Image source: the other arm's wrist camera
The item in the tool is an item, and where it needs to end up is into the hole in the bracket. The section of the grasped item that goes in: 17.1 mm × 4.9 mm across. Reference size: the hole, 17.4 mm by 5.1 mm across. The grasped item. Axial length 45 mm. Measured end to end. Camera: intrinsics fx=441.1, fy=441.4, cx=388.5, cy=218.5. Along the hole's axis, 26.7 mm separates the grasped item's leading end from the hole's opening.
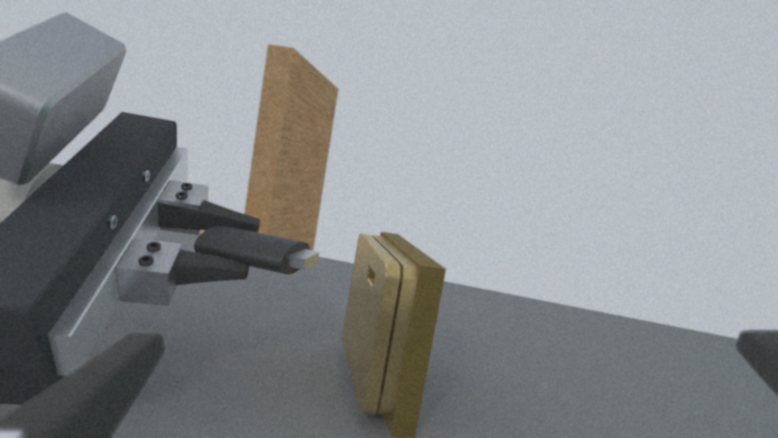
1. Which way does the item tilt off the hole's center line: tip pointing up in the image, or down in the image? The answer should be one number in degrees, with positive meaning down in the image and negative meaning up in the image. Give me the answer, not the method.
5
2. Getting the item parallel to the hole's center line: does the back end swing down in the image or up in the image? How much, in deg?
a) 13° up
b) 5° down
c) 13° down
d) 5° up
b
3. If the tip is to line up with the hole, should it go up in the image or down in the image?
Down
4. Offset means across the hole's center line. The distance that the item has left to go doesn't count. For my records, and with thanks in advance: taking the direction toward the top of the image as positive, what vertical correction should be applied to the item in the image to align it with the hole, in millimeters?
-3.2 mm
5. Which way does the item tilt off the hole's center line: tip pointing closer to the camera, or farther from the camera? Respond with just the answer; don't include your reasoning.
Closer
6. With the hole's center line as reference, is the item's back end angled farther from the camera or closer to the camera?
Farther
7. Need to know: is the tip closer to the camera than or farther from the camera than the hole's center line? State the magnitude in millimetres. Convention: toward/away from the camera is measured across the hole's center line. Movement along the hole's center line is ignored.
Can't tell exactly from this view: probably between 10.0 mm closer and 0.0 mm. A closer look or another angle would help.
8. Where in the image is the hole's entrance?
(370, 275)
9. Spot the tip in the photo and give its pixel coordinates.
(311, 261)
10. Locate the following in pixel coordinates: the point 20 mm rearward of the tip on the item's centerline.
(268, 251)
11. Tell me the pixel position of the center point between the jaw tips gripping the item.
(254, 247)
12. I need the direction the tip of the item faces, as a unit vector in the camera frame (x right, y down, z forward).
[0.97, 0.18, -0.19]
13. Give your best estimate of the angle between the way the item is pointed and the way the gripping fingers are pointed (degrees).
24
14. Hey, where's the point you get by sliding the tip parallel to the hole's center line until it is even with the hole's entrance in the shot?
(374, 268)
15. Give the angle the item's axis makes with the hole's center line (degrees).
24
